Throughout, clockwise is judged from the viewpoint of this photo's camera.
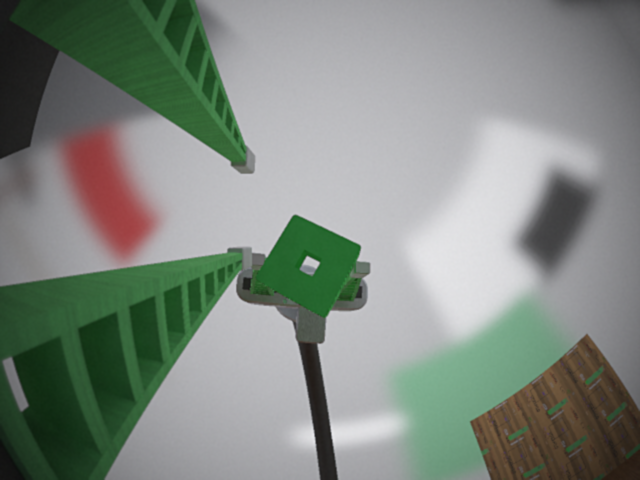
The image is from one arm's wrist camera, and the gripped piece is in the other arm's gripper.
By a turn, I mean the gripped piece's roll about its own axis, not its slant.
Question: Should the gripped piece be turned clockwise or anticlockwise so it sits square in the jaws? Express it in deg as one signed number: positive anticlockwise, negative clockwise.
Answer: 25

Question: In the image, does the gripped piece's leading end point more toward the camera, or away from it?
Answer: Toward
